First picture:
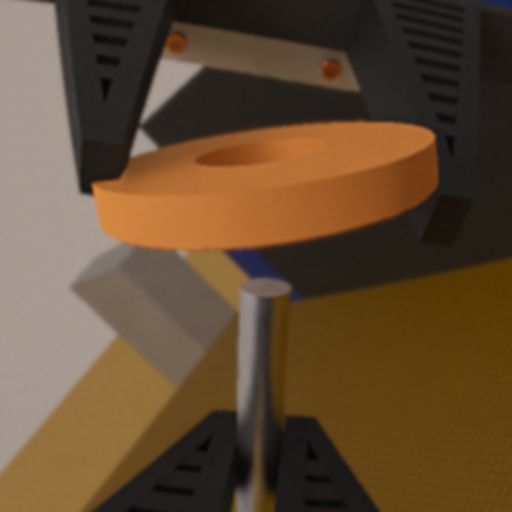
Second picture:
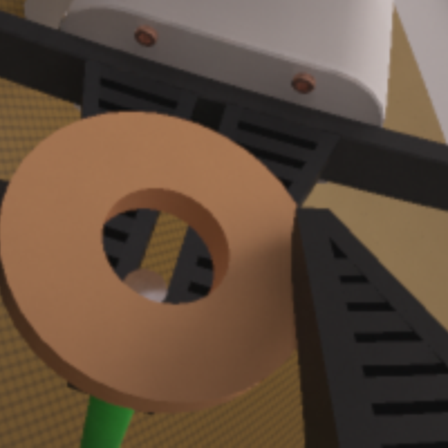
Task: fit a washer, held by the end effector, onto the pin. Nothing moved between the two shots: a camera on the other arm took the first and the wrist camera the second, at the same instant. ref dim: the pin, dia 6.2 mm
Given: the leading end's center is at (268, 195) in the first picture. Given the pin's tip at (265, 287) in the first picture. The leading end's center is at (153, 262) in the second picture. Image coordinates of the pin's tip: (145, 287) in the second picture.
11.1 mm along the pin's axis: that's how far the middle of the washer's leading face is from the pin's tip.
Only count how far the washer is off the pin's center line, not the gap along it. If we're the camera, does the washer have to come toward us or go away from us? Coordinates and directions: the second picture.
away from us
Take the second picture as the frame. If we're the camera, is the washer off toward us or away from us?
toward us
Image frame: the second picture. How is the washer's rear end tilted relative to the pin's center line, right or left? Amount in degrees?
Right, 10°
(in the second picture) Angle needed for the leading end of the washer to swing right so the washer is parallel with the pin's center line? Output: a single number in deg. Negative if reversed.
10
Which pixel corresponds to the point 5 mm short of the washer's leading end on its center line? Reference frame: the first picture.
(262, 154)
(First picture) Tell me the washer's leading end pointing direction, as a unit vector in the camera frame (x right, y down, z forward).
[0.12, 0.98, 0.17]
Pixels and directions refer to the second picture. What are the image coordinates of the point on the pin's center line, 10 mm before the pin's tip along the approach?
(154, 254)
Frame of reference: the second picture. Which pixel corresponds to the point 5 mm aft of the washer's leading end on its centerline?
(166, 245)
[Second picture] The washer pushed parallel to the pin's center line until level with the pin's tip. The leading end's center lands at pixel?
(143, 298)
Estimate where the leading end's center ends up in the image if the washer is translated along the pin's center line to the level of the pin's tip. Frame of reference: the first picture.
(264, 282)
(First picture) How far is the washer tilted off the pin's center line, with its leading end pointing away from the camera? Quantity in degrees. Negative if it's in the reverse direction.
1
